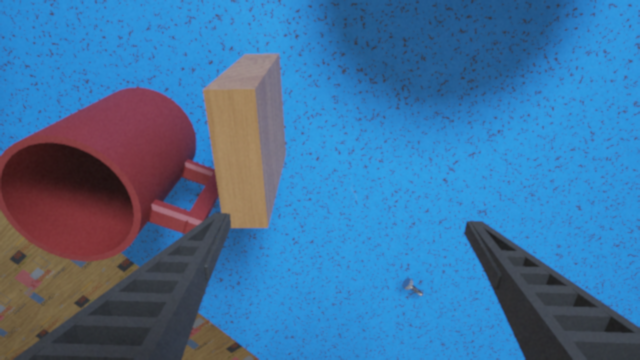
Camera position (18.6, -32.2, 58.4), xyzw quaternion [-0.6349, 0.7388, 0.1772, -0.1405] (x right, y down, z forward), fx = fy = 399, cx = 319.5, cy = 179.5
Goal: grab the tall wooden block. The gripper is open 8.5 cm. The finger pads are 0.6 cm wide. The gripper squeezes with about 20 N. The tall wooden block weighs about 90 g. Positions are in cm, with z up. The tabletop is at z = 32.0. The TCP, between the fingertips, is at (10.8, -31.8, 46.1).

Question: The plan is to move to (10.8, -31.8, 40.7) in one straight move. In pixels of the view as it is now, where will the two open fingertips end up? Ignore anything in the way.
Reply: (255, 160) and (430, 166)

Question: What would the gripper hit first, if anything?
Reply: The tall wooden block
